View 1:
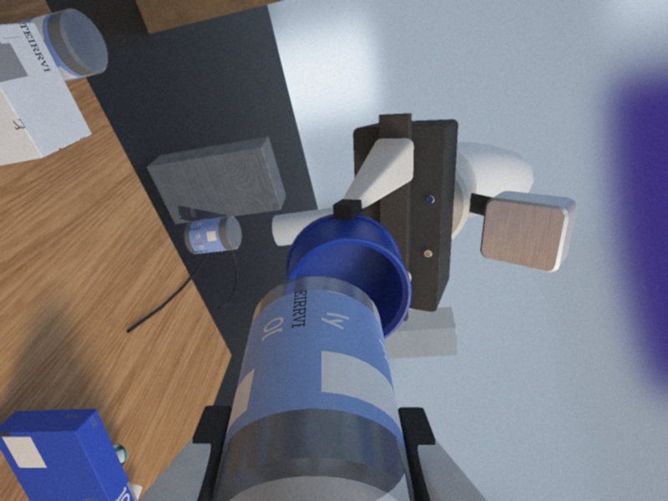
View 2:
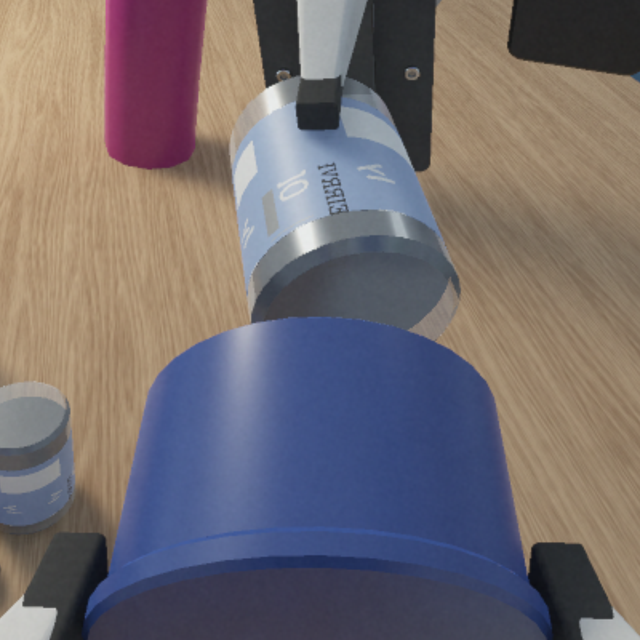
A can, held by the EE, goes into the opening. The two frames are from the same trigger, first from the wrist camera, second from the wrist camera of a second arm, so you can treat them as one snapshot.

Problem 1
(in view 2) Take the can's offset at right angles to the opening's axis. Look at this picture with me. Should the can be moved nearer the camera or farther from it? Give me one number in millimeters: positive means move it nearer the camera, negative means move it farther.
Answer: +12 mm

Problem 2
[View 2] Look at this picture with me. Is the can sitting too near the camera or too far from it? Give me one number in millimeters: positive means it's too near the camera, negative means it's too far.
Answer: -12 mm

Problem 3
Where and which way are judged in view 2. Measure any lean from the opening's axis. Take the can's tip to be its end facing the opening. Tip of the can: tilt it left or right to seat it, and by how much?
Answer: Left by 10.2°

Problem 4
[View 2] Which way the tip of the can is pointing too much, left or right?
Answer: It points too much to the right.

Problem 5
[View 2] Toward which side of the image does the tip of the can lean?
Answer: Right

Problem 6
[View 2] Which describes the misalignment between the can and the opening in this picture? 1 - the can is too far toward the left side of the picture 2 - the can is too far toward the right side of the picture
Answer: 2
